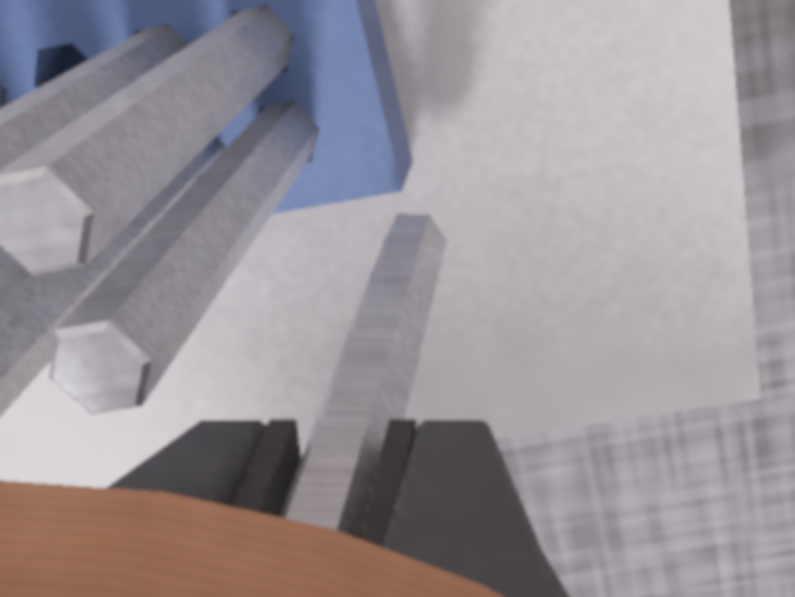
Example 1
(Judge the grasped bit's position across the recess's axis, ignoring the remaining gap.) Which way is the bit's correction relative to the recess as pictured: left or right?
Left
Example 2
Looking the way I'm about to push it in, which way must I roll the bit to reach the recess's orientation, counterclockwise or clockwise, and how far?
Counterclockwise, 10°.
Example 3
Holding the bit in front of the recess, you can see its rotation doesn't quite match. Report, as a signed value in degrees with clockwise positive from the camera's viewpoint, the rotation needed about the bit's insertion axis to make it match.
-10 degrees
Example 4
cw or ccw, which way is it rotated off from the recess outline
cw
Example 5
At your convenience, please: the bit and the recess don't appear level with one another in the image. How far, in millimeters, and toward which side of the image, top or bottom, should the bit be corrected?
Toward the top, 16.7 mm
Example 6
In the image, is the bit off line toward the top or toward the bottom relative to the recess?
Toward the bottom
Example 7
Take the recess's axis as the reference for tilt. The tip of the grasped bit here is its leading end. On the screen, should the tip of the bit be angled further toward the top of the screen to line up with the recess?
No
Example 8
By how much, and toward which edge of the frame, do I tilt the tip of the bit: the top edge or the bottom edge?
2° toward the bottom edge
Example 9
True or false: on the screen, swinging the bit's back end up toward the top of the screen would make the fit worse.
False
